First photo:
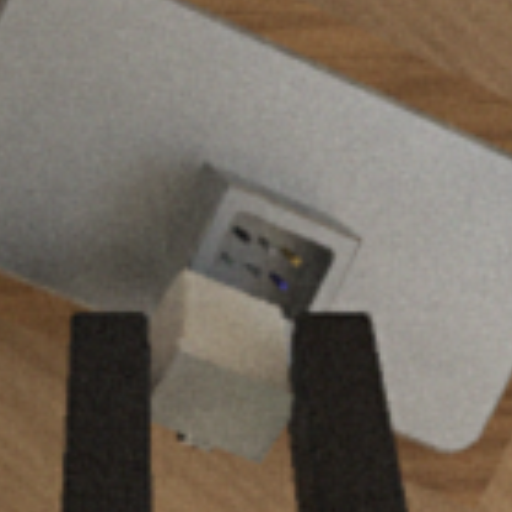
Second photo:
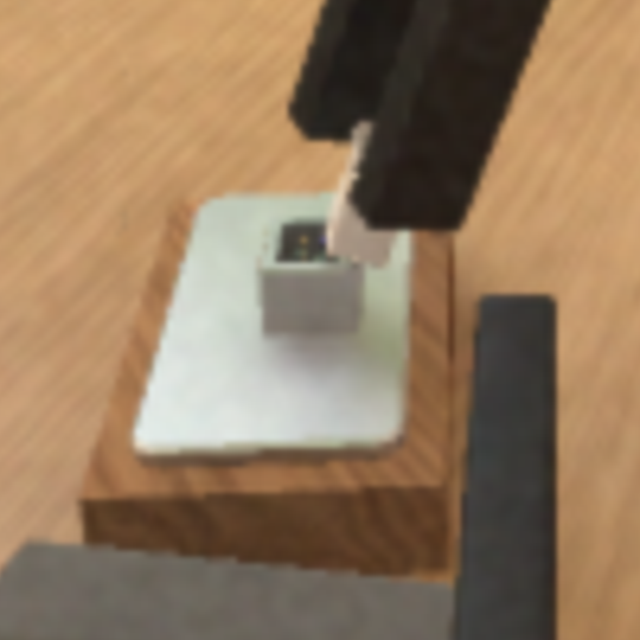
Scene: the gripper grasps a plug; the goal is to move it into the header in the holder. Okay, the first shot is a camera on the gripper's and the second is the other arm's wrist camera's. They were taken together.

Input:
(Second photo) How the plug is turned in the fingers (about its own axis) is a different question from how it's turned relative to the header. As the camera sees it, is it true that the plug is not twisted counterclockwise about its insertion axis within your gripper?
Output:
Yes
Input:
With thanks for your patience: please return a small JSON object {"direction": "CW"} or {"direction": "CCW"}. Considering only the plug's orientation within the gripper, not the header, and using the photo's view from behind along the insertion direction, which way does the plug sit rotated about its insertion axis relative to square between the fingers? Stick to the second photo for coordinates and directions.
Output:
{"direction": "CW"}
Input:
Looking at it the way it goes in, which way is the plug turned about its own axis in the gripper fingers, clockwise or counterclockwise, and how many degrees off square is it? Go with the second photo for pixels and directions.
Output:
26° clockwise
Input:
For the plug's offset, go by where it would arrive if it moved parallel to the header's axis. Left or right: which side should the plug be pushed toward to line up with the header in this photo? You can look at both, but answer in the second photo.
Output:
left
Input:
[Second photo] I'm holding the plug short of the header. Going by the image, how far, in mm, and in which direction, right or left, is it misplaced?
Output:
6 mm, right
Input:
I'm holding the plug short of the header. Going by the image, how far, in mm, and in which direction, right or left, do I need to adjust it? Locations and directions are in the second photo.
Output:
6 mm, left
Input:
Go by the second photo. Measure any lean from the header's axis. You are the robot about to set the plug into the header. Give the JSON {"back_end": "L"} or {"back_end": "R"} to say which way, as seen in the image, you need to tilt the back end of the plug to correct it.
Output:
{"back_end": "L"}
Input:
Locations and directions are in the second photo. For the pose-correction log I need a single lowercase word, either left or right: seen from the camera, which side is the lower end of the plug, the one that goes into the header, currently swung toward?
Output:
left
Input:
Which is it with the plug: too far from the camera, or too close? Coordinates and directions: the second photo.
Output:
Too close to the camera, 4 mm.
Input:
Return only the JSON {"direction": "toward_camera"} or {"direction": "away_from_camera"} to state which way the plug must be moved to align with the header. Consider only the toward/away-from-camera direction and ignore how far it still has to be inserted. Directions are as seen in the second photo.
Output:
{"direction": "away_from_camera"}
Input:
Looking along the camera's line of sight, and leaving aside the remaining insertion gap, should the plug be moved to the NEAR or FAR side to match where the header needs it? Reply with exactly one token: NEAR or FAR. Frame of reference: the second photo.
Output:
FAR
